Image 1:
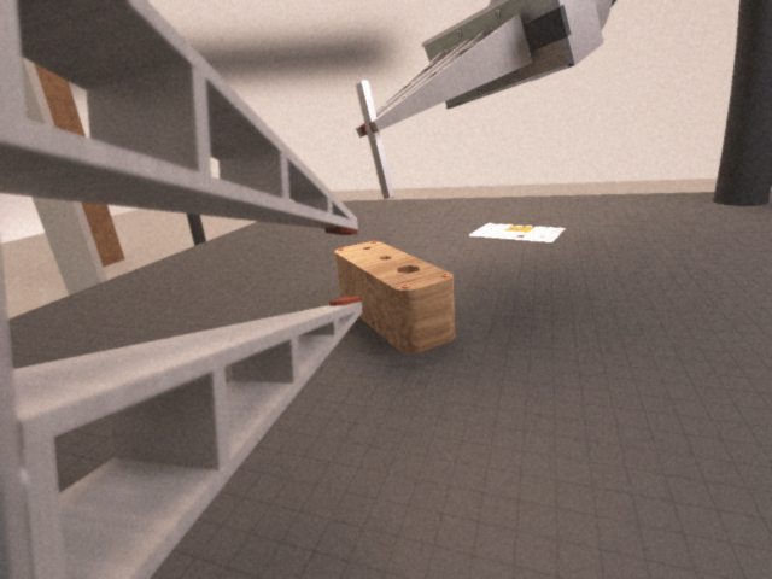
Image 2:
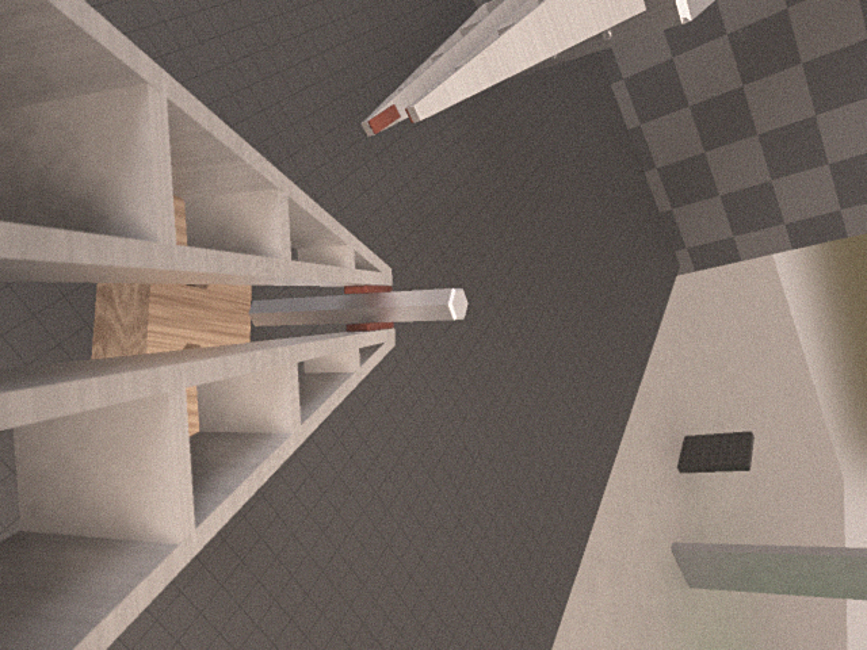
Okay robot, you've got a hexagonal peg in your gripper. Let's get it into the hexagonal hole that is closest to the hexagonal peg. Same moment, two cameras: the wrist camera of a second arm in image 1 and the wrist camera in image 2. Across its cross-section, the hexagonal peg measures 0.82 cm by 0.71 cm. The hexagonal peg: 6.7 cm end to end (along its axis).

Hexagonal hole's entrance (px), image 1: [385, 257]
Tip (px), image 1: [389, 198]
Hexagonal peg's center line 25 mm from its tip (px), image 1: [379, 157]
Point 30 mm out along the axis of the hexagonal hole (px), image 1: [381, 212]
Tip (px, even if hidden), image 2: [258, 313]
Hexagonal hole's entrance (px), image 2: [192, 355]
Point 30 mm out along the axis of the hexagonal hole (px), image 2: [248, 340]
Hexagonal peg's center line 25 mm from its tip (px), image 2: [323, 310]
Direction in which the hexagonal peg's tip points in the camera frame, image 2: [-0.83, 0.01, 0.55]
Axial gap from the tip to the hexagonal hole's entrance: 39.2 mm
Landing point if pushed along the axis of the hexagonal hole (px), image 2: [184, 336]
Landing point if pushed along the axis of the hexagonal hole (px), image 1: [394, 258]
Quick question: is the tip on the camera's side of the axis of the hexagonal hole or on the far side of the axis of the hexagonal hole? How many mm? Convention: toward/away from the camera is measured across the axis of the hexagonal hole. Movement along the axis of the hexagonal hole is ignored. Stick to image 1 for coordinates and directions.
3.9 mm to the camera's side
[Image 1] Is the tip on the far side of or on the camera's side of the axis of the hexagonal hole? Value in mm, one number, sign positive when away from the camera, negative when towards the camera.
-3.9
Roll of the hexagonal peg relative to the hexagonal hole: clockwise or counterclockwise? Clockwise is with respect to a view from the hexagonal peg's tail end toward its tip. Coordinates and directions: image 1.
Counterclockwise
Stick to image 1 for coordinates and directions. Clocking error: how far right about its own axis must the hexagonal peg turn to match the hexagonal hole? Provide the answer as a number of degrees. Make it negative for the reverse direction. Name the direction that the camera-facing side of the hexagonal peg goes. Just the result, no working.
-13
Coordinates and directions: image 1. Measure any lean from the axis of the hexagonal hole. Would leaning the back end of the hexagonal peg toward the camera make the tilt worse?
No
